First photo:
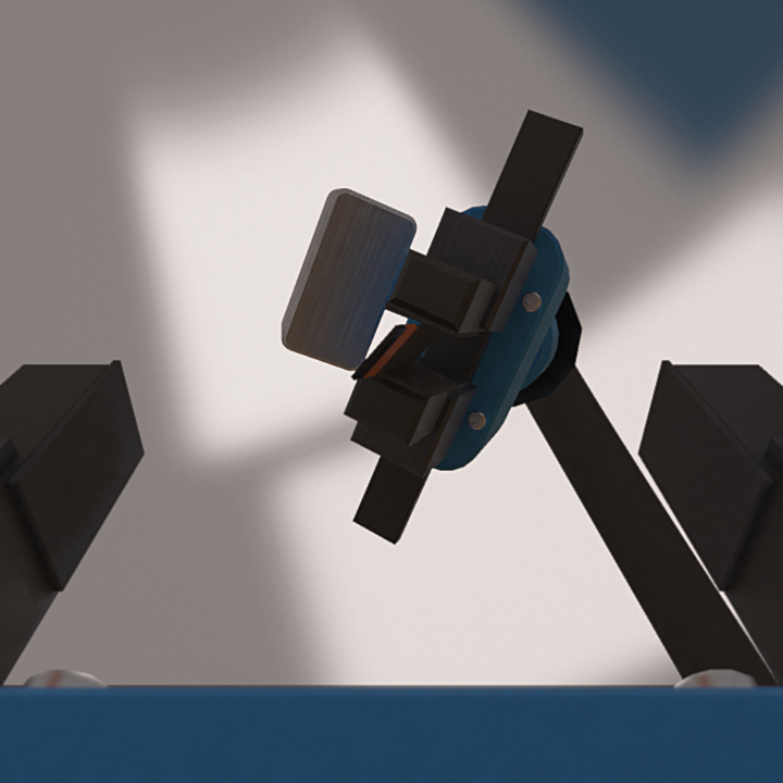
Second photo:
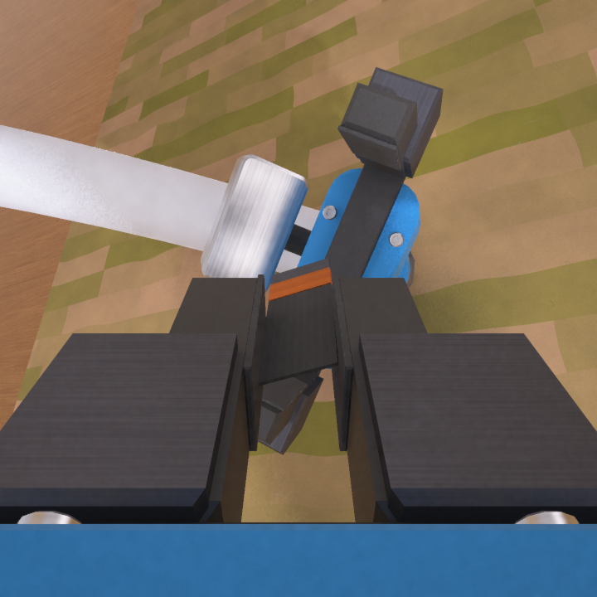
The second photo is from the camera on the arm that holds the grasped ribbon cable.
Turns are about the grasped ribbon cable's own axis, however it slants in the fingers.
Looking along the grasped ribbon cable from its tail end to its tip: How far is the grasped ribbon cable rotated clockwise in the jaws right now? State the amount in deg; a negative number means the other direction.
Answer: -19.6
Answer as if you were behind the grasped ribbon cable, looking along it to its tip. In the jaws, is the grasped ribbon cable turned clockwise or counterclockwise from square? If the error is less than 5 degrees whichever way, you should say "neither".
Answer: counterclockwise
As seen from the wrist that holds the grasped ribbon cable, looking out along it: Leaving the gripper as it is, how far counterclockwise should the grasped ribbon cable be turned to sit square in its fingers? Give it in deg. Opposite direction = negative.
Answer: -19.6
